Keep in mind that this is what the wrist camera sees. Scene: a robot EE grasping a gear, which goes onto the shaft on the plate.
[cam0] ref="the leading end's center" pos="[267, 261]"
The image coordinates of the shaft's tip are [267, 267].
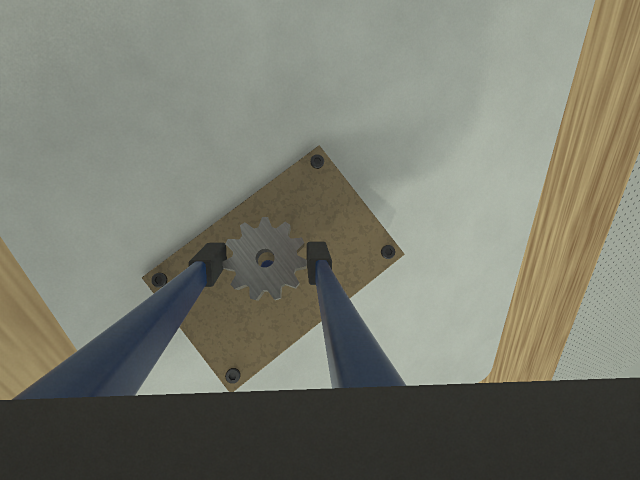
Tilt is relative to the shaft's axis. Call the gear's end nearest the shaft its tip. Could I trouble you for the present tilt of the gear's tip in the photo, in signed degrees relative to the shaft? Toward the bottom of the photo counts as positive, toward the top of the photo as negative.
+6°
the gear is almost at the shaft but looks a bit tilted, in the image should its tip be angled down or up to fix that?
its tip should be angled up.
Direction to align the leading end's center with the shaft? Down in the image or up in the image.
down
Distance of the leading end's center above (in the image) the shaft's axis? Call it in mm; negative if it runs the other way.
+2.2
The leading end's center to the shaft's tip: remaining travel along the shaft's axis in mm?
Can't tell exactly when looking along the axis: roughly 0 to 11 mm. A look from the side would help.
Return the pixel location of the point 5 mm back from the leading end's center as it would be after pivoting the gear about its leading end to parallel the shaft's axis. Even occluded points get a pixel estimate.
[265, 260]
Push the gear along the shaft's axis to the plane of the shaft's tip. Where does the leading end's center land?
[268, 261]
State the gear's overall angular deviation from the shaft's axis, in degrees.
6
